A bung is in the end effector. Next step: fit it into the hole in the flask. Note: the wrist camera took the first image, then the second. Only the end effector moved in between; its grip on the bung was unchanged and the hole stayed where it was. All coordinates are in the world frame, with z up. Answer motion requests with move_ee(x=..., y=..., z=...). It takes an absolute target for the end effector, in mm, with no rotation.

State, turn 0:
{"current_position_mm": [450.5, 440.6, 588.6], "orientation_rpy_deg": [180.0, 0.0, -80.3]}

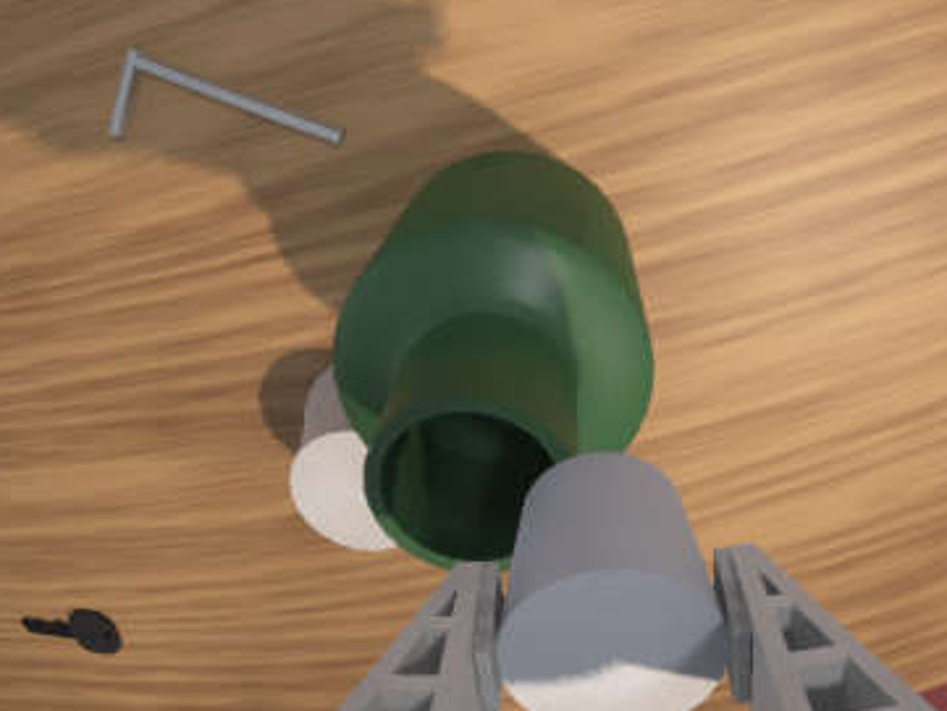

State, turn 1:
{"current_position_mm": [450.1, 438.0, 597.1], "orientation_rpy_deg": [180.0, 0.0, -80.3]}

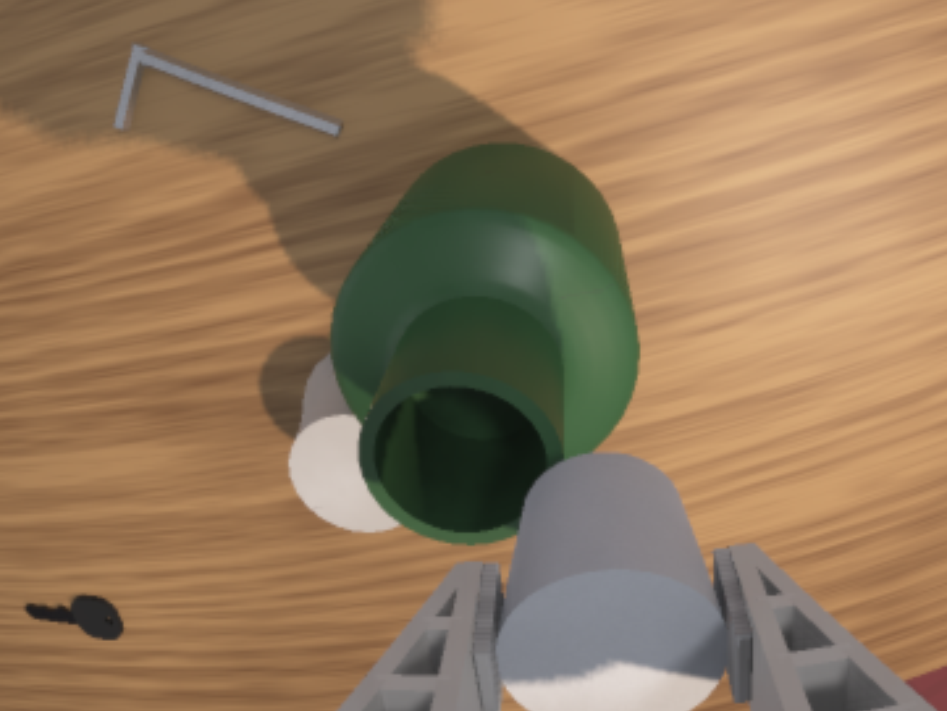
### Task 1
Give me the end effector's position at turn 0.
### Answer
[450.5, 440.6, 588.6]
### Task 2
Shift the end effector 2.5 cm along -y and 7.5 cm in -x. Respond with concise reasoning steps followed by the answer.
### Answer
Now at [450.1, 438.0, 597.1]
Move by [-75.0, -25.0, 0.0]
x: 450.1 - 75.0 = 375.1
y: 438.0 - 25.0 = 413.0
z: 597.1 + 0.0 = 597.1
Answer: move_ee(x=375.1, y=413.0, z=597.1)
